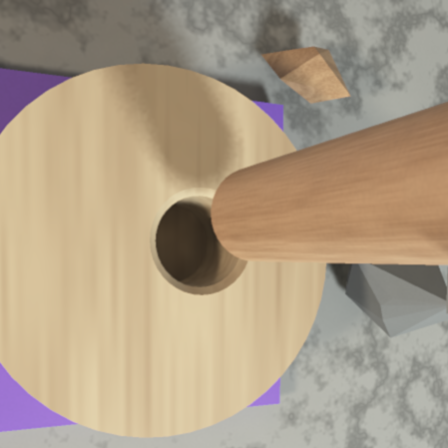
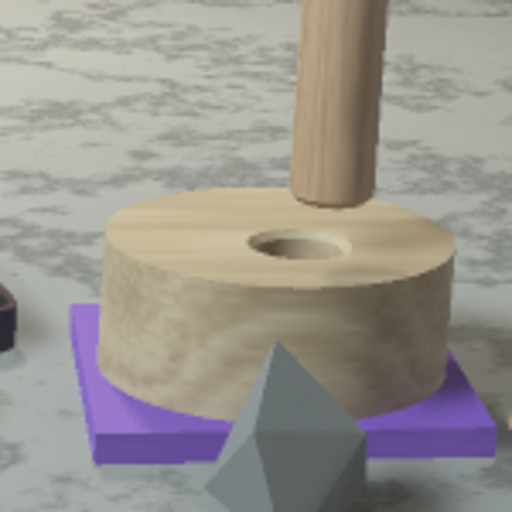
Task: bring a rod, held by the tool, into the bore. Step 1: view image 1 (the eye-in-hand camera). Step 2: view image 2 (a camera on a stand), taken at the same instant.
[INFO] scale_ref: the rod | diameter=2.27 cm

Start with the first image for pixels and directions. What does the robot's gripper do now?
Shift the rod 5.3 mm down in the image and 8.2 mm closer to the camera. Then slide it straight in.
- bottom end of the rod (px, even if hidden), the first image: (251, 215)
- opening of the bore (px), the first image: (202, 241)
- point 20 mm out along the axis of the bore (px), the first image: (231, 239)
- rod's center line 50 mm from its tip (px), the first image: (370, 197)
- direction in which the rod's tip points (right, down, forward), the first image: [-0.42, -0.06, 0.90]
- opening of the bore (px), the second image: (299, 244)
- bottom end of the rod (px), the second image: (331, 199)
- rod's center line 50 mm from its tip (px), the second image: (344, 16)
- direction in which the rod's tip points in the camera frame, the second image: [-0.09, 0.99, 0.15]
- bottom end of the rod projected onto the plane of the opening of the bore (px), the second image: (327, 252)
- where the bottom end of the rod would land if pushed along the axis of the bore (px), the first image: (228, 218)
